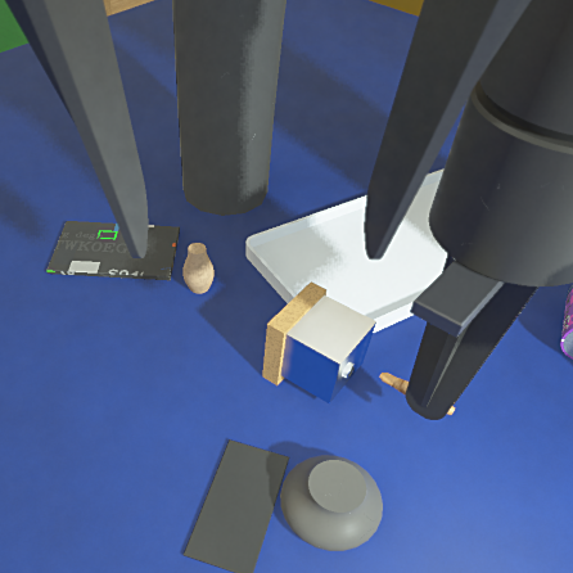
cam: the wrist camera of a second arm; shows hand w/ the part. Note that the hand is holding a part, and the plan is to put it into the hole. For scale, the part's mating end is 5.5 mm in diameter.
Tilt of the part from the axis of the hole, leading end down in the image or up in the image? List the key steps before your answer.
Leading end at (380, 374)
30 mm back along its center line: (431, 400)
If it were straight, that would be at (430, 402)
The difference has a component of 1.7 px up in the image
At about 1.91 px/mm, that's 1.7 / 1.91 = 0.9 mm
Its tail end leans asin(0.9 / 30) = 2° that way, so its leading end points down in the image
Answer: Down
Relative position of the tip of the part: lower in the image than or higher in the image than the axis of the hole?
Higher
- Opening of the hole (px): (351, 371)
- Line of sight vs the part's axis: 84°
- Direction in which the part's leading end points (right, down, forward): [-0.82, -0.48, 0.30]
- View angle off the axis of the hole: 79°
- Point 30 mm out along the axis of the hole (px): (399, 398)
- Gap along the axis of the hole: 14.9 mm
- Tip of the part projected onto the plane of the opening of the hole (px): (357, 362)
